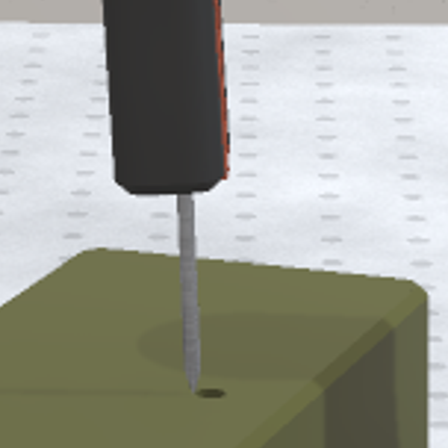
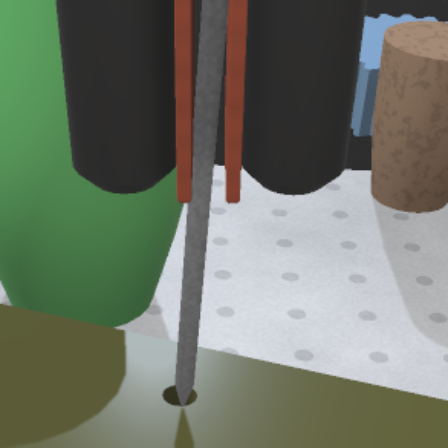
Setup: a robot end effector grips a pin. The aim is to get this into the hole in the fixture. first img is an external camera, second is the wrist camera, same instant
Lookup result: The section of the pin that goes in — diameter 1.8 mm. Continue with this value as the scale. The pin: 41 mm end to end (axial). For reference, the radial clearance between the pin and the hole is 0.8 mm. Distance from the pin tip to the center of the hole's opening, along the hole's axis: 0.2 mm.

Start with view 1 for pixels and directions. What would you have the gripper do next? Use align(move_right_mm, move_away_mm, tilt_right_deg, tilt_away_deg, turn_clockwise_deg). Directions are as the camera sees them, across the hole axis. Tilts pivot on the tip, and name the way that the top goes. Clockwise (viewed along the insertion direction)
align(1.9, 0.2, 2, 2, 0)
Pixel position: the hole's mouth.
(210, 393)
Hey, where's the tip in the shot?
(193, 392)
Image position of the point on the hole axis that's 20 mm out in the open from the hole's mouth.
(209, 219)
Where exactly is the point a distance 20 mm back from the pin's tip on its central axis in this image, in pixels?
(186, 219)
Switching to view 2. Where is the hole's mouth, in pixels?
(179, 395)
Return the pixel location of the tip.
(182, 406)
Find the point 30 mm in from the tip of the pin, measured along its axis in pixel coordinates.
(208, 88)
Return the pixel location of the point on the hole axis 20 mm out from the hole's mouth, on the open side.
(187, 201)
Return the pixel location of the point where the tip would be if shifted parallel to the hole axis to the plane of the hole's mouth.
(182, 407)
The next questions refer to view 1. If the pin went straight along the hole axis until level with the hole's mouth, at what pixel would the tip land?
(193, 393)
